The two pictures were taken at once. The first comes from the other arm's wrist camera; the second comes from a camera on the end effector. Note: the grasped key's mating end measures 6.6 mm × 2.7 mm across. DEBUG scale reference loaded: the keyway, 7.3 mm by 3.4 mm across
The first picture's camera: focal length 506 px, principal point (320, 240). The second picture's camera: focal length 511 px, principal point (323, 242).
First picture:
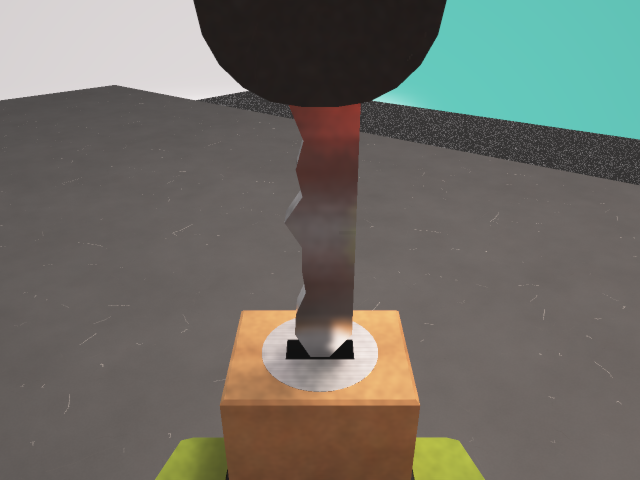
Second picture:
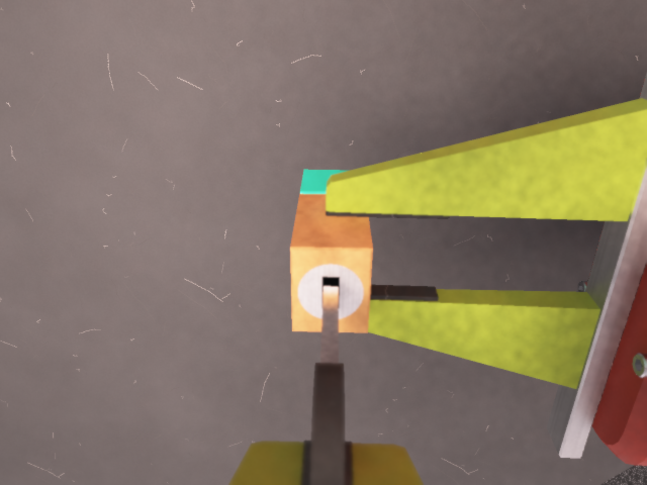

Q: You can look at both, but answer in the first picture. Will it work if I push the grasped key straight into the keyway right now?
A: Yes. It's lined up and straight, so push it straight in.
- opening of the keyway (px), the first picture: (319, 349)
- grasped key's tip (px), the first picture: (319, 348)
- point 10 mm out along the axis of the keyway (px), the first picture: (319, 271)
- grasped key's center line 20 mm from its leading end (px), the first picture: (319, 174)
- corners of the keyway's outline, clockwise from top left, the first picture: (287, 339), (352, 339), (354, 360), (285, 360)
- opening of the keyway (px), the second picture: (330, 292)
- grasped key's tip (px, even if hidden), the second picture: (330, 293)
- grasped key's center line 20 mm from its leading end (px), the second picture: (329, 361)
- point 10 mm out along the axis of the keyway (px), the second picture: (330, 323)
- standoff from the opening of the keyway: 0.1 mm
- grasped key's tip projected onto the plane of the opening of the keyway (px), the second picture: (330, 292)
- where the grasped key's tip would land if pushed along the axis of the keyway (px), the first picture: (319, 349)
